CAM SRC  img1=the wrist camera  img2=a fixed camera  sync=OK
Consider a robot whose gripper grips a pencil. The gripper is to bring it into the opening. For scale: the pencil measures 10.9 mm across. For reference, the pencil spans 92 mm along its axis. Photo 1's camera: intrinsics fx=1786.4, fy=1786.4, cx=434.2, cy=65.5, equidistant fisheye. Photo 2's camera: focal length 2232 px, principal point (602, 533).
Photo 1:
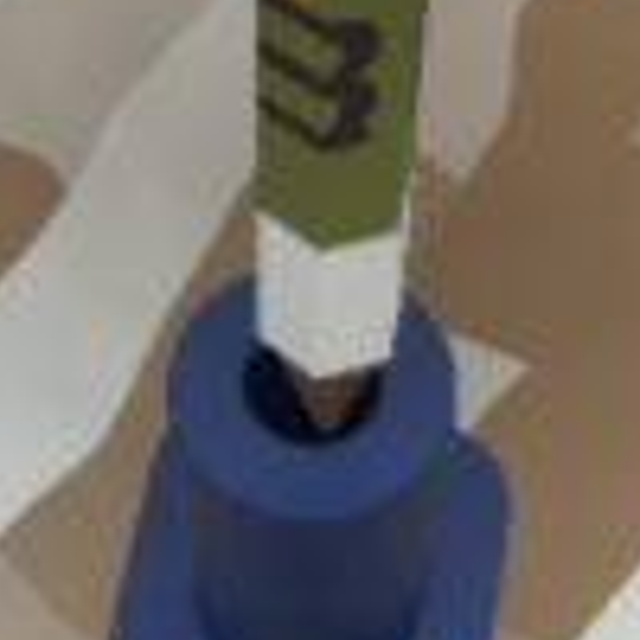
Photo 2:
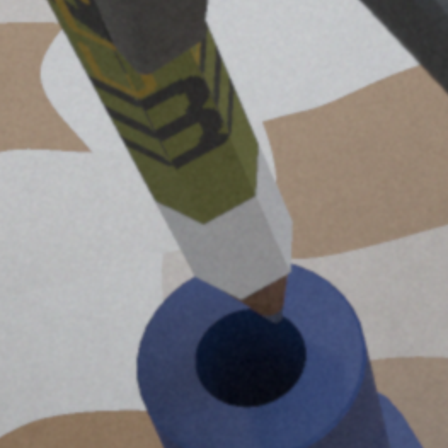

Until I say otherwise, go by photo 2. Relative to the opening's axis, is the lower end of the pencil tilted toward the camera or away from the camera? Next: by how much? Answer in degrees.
away, 1.5°
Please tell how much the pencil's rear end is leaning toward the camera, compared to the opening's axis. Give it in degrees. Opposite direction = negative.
+1.5
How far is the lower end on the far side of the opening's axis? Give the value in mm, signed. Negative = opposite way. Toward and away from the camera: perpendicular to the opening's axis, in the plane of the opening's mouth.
+2.8
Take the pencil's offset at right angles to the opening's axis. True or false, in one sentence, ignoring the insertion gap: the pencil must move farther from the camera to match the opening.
False, it must not move farther from the camera.
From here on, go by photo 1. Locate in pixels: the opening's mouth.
(312, 383)
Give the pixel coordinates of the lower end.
(326, 425)
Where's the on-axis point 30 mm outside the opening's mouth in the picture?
(317, 175)
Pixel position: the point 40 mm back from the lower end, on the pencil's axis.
(340, 92)
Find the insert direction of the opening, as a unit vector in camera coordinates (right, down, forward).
[-0.07, 0.62, 0.79]
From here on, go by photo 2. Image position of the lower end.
(276, 317)
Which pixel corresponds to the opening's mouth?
(250, 357)
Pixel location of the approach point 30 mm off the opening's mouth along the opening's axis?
(199, 204)
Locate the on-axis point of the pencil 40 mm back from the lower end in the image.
(180, 117)
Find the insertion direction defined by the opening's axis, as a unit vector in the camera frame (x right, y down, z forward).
[0.01, 0.39, 0.92]
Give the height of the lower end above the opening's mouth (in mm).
1.4 mm
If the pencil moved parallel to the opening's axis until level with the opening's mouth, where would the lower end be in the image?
(278, 324)
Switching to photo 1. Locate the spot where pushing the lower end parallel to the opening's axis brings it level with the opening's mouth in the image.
(326, 433)
